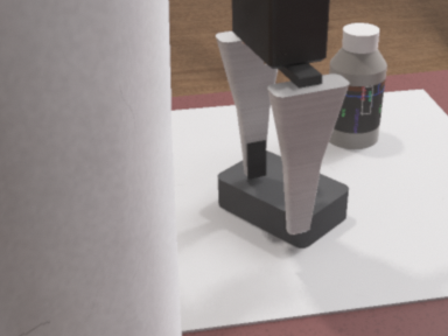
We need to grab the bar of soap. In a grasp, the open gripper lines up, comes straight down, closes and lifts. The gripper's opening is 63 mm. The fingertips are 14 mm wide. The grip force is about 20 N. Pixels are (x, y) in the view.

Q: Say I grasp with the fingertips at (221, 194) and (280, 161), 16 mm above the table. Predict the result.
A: It's held firmly, and lifts cleanly.
